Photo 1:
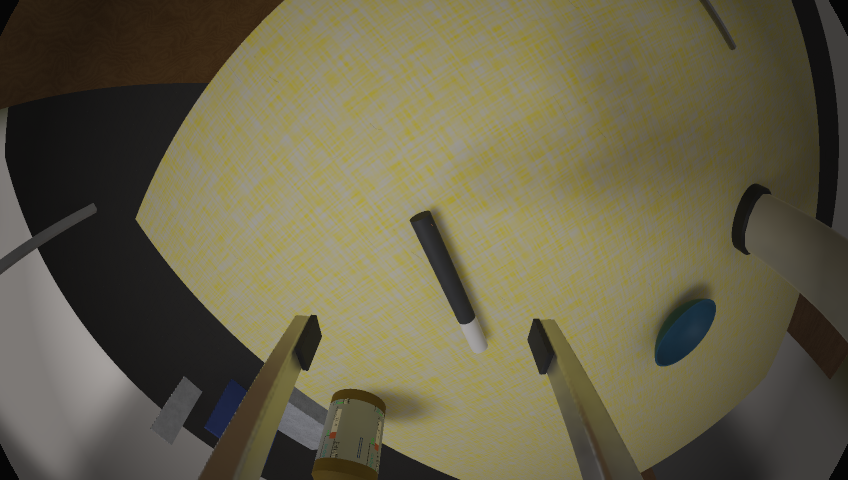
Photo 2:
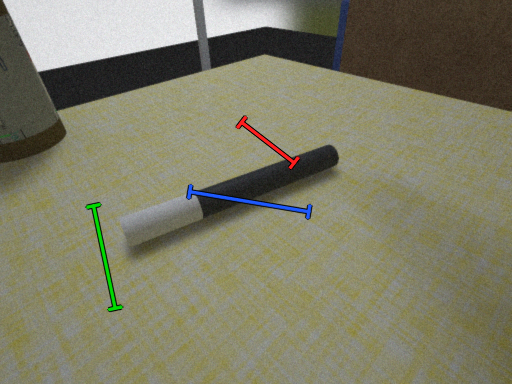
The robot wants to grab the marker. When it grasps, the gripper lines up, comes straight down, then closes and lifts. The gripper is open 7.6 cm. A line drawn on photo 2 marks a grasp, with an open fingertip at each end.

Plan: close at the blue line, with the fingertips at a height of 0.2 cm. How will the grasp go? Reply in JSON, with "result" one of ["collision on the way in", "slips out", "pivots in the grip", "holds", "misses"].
{"result": "holds"}

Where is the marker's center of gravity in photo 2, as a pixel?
[243, 188]
